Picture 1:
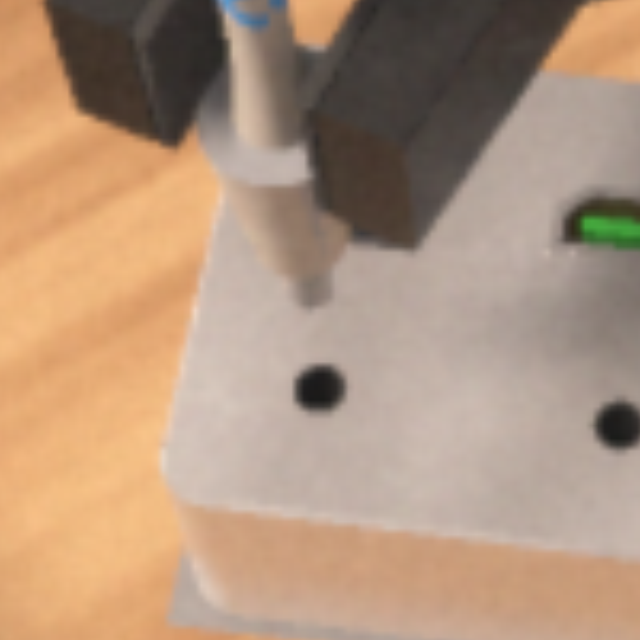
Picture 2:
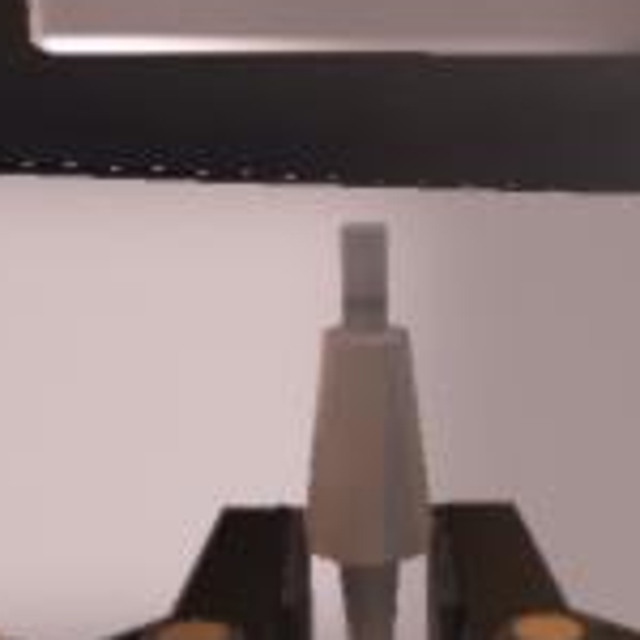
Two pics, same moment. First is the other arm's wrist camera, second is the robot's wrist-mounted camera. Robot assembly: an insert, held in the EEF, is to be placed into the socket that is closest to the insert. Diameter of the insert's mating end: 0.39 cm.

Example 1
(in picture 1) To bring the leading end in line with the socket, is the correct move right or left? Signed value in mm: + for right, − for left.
-0.9

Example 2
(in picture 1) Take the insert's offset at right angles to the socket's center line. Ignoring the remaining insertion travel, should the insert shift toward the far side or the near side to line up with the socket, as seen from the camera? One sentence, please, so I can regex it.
It should shift toward the near side.
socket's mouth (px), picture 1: (320, 389)
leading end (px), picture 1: (311, 287)
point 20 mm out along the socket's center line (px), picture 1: (297, 277)
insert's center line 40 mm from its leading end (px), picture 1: (257, 13)
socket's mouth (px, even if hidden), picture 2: (365, 30)
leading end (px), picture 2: (363, 225)
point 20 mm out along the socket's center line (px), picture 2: (369, 290)
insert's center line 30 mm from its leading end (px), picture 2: (369, 571)
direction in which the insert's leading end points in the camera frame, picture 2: [-0.01, -0.92, -0.39]
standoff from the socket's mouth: 14.4 mm
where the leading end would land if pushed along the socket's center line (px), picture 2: (360, 31)
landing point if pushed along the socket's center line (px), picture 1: (327, 367)
